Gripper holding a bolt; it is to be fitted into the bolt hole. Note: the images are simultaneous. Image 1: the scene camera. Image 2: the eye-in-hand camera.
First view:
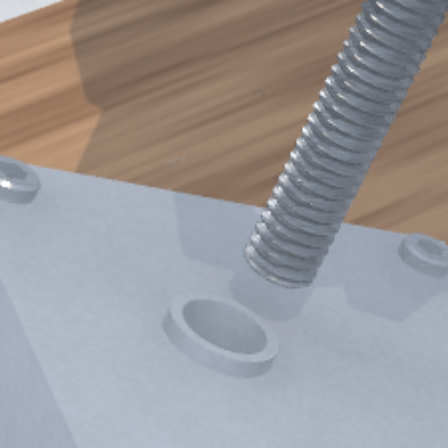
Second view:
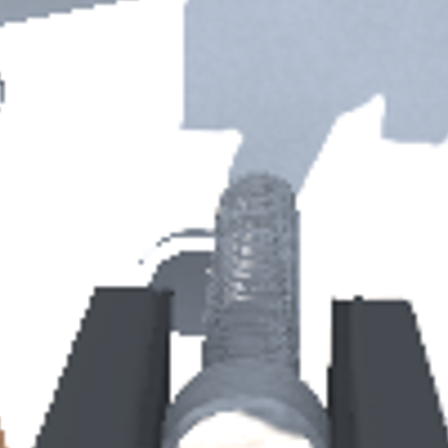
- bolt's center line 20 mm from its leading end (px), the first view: x=357, y=105
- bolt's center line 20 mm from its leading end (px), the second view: x=253, y=300
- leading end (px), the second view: x=257, y=209
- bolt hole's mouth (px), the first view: x=225, y=326
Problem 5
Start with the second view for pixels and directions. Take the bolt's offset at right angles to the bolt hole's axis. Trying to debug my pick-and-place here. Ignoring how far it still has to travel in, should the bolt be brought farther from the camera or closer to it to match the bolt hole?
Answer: Farther
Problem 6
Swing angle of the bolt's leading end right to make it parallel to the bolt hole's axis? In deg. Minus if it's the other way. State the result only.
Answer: -0.1
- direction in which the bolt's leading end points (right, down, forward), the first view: [-0.43, 0.79, 0.44]
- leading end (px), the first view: x=277, y=267
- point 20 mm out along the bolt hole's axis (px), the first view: x=305, y=158
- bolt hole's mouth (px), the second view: x=194, y=293
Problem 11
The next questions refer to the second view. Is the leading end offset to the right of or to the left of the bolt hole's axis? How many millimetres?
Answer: 5.3 mm right
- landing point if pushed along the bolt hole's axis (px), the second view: x=258, y=198
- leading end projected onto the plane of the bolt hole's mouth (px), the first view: x=266, y=290
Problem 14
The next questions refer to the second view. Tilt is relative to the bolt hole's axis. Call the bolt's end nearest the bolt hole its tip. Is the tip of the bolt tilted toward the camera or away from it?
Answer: toward
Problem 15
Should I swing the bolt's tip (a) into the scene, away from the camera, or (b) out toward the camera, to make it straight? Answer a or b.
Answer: a
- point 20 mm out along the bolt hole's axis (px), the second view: x=184, y=384
